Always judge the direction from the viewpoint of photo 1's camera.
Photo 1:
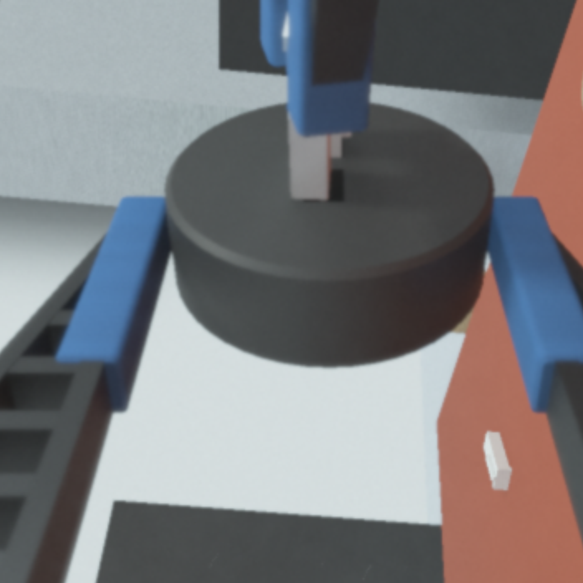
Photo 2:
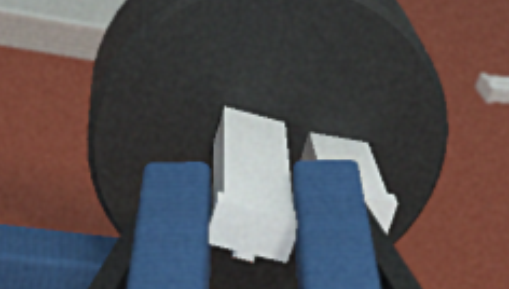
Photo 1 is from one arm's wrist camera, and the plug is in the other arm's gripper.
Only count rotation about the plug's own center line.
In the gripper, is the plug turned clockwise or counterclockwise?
clockwise
